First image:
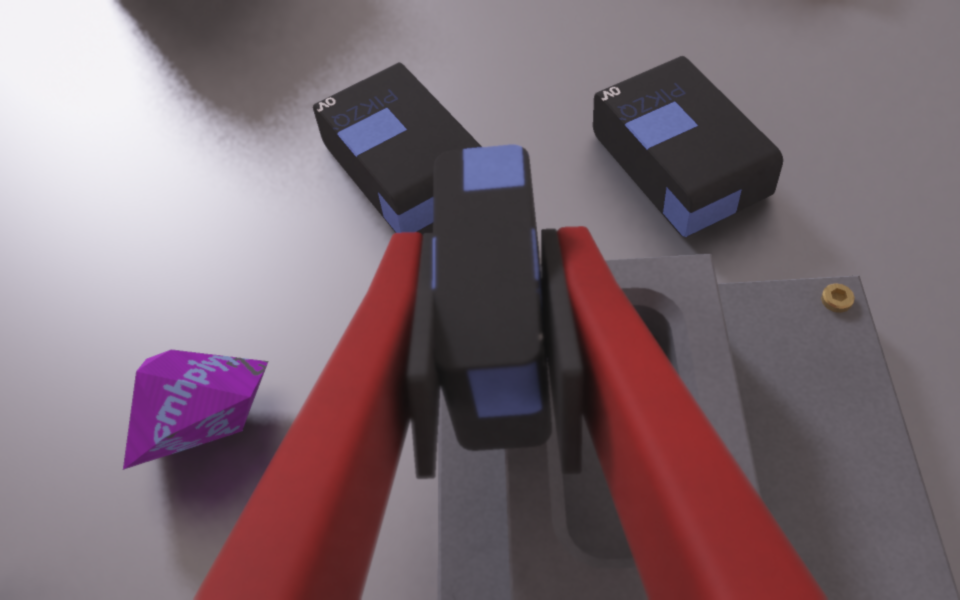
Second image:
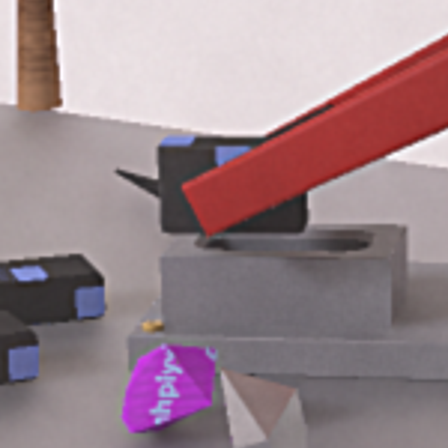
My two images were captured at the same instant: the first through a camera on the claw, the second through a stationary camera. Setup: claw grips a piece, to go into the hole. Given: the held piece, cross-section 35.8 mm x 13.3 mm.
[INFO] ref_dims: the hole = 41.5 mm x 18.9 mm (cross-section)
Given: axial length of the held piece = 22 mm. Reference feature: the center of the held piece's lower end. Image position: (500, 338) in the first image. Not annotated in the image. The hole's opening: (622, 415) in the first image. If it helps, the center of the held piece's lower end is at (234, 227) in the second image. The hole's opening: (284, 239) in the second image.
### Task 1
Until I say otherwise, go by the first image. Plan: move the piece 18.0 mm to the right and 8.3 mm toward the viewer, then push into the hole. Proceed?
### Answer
Not yet. Tilt the piece's tail end 3° to the right, pivoting on its leading end. Then make that move, and push it straight in.
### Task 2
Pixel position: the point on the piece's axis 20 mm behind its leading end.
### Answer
(485, 256)
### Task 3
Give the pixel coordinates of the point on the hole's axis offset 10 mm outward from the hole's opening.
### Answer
(627, 381)
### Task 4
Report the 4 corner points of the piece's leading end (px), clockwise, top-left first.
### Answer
(454, 246), (538, 239), (553, 446), (456, 453)
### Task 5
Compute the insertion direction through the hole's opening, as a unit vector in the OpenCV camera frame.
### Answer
[0.07, 0.57, 0.82]
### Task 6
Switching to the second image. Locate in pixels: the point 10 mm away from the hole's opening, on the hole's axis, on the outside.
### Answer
(283, 201)
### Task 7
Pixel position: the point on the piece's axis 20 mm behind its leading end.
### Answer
(231, 149)
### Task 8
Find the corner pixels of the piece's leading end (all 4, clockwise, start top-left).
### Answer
(169, 219), (310, 220), (302, 235), (158, 234)
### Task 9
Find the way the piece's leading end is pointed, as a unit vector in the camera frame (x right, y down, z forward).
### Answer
[0.08, 0.95, 0.31]
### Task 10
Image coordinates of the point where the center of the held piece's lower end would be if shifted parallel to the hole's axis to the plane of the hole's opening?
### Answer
(235, 256)
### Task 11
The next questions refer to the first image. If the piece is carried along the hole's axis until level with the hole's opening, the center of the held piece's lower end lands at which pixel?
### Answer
(502, 365)
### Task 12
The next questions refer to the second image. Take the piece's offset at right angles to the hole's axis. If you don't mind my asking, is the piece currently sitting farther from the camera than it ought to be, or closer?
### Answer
closer
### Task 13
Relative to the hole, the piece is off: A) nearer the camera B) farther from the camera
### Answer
A
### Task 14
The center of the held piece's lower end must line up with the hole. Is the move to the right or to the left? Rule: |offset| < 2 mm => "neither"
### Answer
right
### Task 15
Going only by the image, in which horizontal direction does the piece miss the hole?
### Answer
Leftward
